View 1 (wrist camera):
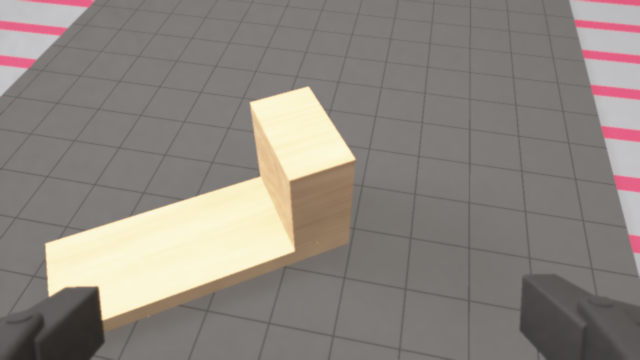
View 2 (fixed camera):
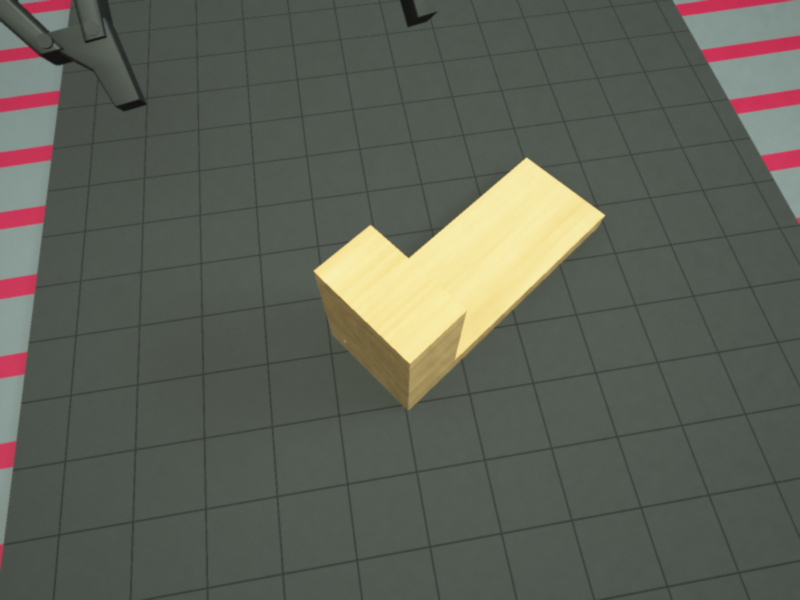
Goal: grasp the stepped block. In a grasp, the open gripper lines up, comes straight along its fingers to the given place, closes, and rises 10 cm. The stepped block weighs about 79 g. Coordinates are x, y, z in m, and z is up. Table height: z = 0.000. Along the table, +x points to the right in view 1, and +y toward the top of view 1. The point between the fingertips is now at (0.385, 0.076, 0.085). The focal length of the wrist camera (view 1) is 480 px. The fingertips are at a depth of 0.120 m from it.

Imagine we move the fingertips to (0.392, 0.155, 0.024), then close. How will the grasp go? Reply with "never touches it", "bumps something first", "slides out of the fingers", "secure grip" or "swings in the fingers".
secure grip

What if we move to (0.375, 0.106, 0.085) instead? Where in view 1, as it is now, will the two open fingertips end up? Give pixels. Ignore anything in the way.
(98, 215) and (458, 207)

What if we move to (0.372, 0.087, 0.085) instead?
(64, 274) and (460, 264)

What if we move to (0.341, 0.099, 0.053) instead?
(22, 290) and (339, 282)

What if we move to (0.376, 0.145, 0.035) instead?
(169, 212) and (417, 206)
